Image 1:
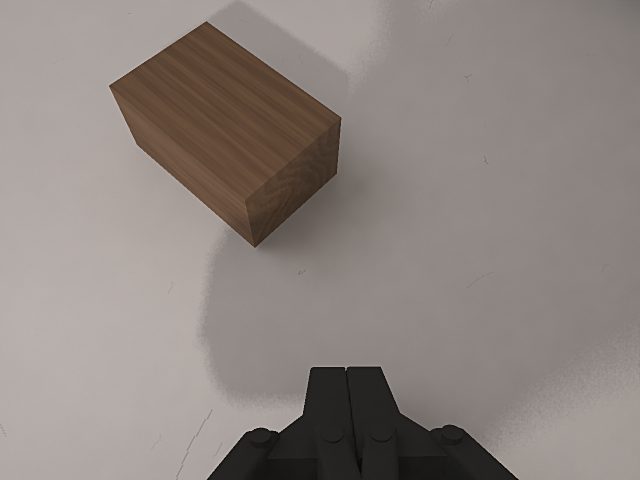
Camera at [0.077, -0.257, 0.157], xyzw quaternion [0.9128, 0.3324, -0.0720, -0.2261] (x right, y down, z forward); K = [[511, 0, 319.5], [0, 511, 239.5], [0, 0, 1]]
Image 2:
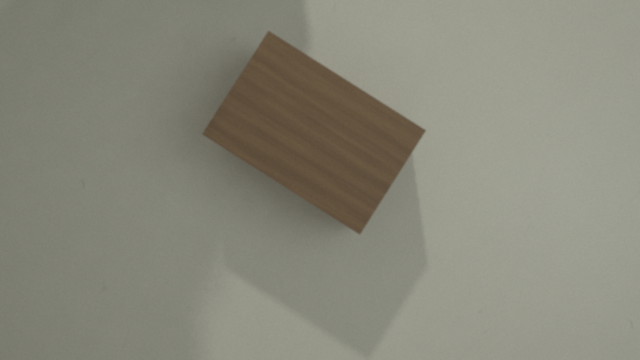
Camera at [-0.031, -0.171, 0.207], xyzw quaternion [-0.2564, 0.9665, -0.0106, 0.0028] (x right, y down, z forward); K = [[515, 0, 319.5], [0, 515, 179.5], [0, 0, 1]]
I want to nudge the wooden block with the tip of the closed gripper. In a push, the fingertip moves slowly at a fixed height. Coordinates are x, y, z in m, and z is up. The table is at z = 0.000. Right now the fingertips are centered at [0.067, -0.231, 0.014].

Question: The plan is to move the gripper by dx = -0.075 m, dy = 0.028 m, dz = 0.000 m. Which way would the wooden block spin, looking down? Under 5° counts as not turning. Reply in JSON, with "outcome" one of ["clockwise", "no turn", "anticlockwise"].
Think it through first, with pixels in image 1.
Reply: The push goes from [345, 397] to [221, 182].
In image 1, it goes mostly up.
The center of mass is at [230, 132].
The push's line passes left of the center of mass.
Pushing up, left of the center of mass, turns it clockwise.
Answer: {"outcome": "clockwise"}

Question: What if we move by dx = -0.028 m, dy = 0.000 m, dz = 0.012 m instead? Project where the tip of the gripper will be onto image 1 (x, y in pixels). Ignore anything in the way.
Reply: [265, 318]

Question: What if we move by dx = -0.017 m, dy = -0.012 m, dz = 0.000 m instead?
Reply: [268, 392]
